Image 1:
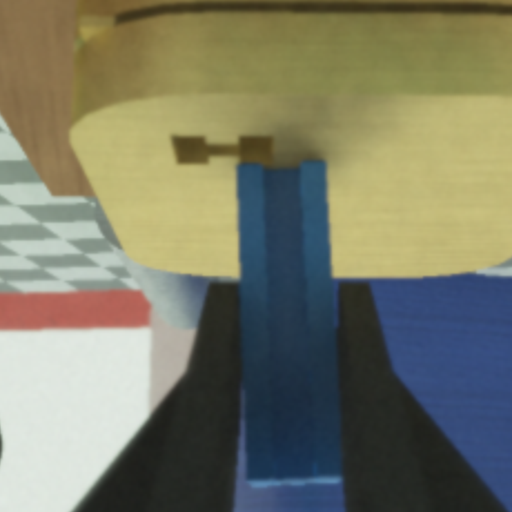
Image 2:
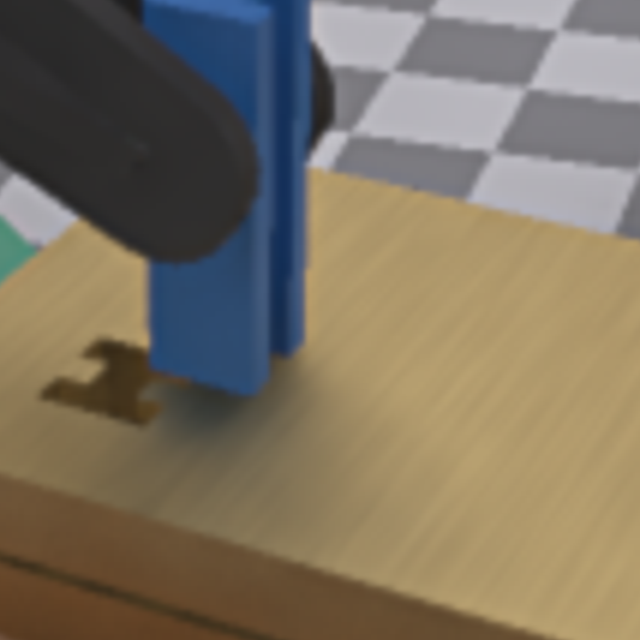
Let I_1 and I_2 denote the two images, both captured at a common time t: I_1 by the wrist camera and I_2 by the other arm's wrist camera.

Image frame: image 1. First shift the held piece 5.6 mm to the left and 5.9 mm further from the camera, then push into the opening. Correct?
Not yet. That move goes the wrong way. Swing the held piece's back end 3° to the left, pivoting on its leading end. Move the held piece 5.6 mm to the left and 5.9 mm nearer to the camera. Then push it straight in.
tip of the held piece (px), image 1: [281, 172]
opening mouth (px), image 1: [223, 150]
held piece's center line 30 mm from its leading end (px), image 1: [294, 480]
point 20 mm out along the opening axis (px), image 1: [220, 361]
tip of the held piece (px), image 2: [227, 358]
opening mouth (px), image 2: [122, 380]
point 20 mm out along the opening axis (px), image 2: [107, 144]
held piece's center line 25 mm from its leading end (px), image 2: [228, 54]
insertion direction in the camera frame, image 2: [0.02, 0.84, 0.54]
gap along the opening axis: 0.4 mm
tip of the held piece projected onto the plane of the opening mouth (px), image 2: [227, 363]
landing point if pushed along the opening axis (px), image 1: [281, 168]
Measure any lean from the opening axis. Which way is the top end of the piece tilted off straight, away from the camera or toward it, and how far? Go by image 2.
Away from the camera, 2 degrees
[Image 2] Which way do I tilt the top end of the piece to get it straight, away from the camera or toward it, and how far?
Toward the camera, 2 degrees
